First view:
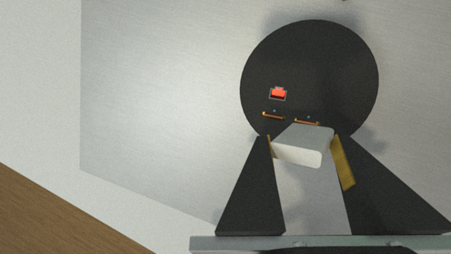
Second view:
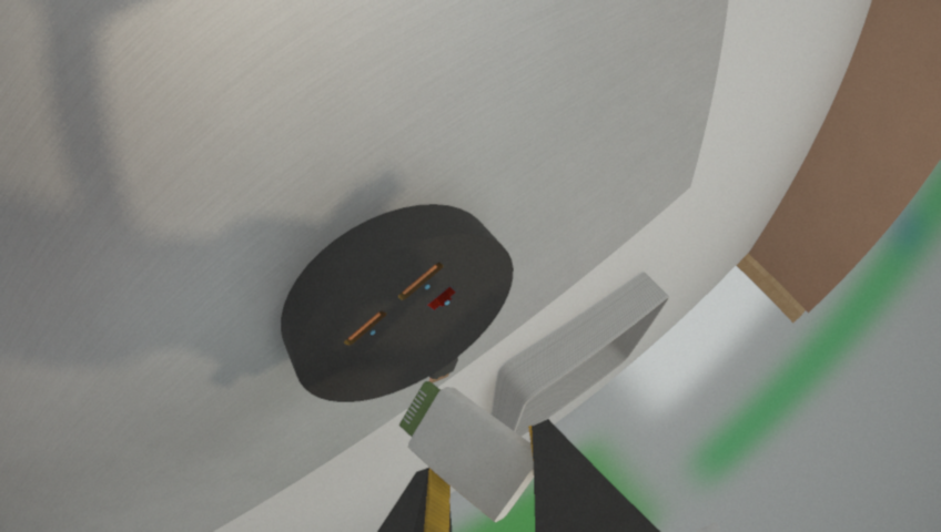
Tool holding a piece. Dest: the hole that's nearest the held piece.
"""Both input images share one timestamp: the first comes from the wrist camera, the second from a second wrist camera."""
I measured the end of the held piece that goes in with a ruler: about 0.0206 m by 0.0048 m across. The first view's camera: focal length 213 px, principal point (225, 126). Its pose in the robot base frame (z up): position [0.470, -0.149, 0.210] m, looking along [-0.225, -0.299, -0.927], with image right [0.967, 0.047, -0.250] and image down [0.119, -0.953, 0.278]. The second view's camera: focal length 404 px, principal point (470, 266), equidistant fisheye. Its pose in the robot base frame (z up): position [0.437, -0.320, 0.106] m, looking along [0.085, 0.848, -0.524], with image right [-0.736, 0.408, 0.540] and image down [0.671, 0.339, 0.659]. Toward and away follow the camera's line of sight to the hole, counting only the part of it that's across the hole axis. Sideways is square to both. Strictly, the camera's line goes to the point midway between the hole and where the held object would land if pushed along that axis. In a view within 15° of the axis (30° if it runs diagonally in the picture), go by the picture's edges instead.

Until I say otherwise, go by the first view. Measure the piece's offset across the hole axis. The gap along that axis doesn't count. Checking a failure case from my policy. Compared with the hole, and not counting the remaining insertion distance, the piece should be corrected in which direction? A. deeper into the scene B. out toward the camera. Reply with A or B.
A
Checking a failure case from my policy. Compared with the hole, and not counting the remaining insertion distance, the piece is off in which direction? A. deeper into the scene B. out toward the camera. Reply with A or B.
B
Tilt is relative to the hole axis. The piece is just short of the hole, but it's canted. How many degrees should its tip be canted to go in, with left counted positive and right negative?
+18°
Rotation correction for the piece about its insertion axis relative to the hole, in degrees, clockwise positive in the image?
+8
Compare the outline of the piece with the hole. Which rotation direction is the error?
Counterclockwise
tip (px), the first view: (314, 128)
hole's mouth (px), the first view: (306, 122)
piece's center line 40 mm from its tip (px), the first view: (298, 148)
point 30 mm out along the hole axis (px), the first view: (311, 133)
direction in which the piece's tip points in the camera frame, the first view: [0.55, -0.27, 0.79]
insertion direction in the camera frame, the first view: [0.25, -0.28, 0.93]
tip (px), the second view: (414, 403)
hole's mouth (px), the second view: (365, 328)
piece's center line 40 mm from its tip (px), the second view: (497, 471)
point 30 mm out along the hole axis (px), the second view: (399, 390)
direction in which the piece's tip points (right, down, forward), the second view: [-0.73, -0.39, 0.57]
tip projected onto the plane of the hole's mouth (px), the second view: (373, 332)
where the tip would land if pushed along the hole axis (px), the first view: (308, 116)
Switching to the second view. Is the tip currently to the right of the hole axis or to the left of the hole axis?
right
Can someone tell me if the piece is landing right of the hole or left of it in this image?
It's landing right of it.
